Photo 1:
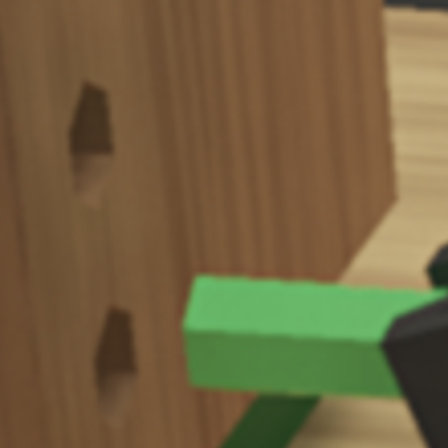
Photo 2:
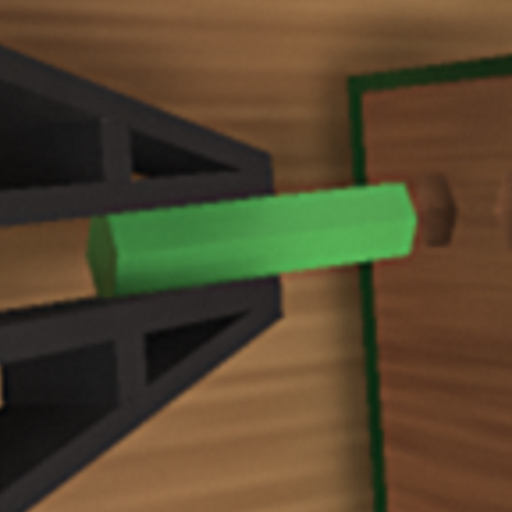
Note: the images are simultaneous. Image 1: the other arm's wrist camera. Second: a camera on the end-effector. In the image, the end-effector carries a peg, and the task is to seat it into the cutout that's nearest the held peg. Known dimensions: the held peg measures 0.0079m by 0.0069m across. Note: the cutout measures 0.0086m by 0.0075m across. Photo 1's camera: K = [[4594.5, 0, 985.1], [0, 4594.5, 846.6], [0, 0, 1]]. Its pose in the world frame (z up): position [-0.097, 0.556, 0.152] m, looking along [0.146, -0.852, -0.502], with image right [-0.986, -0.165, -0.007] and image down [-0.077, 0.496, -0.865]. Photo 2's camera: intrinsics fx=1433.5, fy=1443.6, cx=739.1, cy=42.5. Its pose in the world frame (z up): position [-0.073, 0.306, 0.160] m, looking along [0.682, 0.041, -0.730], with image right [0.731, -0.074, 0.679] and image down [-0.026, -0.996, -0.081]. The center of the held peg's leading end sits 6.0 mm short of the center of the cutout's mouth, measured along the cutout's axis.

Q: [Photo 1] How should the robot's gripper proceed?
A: Move the peg 2 mm toward the bottom of the picture and 1 mm further from the camera. Then guide it straight in.
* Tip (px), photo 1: (203, 333)
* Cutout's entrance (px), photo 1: (116, 366)
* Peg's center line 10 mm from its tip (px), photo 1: (353, 342)
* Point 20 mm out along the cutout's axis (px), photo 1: (416, 385)
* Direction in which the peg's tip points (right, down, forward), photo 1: [-0.99, -0.08, 0.15]
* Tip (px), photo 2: (395, 219)
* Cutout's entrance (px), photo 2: (435, 210)
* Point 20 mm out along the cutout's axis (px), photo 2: (247, 233)
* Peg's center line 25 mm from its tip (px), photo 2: (136, 251)
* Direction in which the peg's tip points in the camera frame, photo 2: [0.73, -0.03, 0.68]
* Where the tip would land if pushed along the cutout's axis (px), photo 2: (449, 212)
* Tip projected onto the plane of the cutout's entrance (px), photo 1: (112, 327)
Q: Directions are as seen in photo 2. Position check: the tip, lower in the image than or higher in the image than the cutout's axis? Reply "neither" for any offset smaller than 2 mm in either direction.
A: neither
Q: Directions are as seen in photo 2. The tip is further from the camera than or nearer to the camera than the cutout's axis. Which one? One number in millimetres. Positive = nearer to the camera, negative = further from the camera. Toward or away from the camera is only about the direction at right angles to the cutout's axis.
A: 3
